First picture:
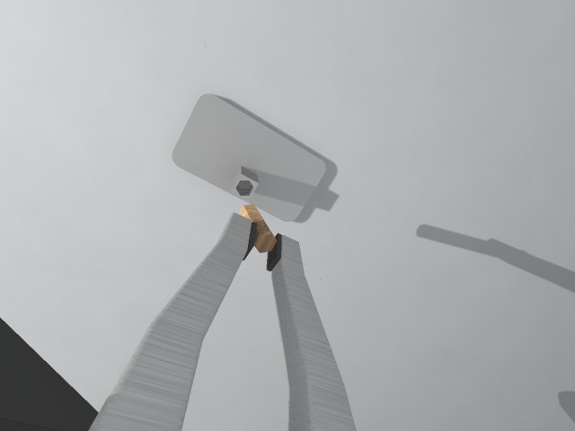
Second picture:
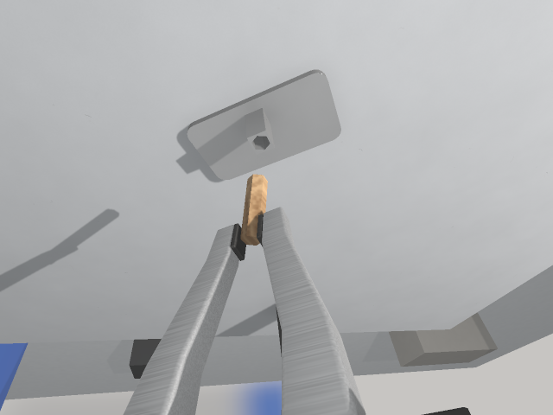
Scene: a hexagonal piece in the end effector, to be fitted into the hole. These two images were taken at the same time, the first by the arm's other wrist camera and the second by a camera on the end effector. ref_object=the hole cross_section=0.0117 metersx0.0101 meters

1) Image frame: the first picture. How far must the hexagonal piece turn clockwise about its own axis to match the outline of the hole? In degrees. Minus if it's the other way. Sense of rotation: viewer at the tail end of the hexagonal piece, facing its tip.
2

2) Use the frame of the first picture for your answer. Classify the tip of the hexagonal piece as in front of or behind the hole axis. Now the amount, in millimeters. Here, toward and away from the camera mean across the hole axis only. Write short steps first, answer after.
The first picture: tip at x=248, y=212, hole at x=244, y=188
The second picture: tip at x=257, y=179, hole at x=261, y=143
Let g be the gap along the axis, d the offset away from the first picture's camera, and s the offset to the right in the first picture
s ≈ 1.4 mm
In the first picture it looks 13.4 mm out along the axis: 0.26 g + 0.96 d - 0.01 s = 13.4
In the second picture it looks 19.0 mm out along the axis: 0.59 g - 0.53 d + 0.61 s = 19.0
Solving: g = 34.8 mm, d = 4.5 mm
Answer: 4.5 mm behind

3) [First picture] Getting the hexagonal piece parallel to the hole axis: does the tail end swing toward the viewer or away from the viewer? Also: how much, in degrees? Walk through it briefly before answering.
Tip at x=248, y=212
30 mm back along its center line: x=261, y=235
If it were straight, that would be at x=250, y=234
The difference has a component of 2.9 px away from the viewer
At about 1.98 px/mm, that's 2.9 / 1.98 = 1.5 mm
Its tail end leans asin(1.5 / 30) = 3° that way, so its tip points toward the viewer
Answer: 3° toward

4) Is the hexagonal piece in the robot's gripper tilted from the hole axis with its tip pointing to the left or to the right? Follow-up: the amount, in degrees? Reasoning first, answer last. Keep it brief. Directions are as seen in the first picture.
Tip at x=248, y=212
30 mm back along its center line: x=261, y=235
If it were straight, that would be at x=250, y=234
The difference has a component of 11.6 px to the right
At about 2.17 px/mm, that's 11.6 / 2.17 = 5.3 mm
Its tail end leans asin(5.3 / 30) = 10° that way, so its tip points to the left
Answer: 10° left

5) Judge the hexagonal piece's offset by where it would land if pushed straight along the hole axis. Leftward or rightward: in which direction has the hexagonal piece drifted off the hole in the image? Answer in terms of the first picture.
Rightward

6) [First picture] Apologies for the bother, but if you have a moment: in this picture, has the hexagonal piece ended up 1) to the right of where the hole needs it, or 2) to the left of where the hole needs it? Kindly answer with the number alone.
1
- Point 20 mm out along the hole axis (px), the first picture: x=245, y=197
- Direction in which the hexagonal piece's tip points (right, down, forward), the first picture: [-0.31, -0.37, 0.87]
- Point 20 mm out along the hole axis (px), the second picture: x=263, y=163
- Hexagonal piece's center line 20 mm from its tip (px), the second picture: x=254, y=209
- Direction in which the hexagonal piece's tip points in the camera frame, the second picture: [0.04, -0.81, 0.58]
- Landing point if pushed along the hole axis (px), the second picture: x=253, y=141
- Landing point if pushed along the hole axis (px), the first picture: x=247, y=194

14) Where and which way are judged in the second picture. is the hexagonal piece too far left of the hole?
yes

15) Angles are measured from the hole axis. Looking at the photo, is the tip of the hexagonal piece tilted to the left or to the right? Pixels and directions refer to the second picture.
To the right.

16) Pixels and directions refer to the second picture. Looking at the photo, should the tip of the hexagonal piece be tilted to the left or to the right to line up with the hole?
To the left.
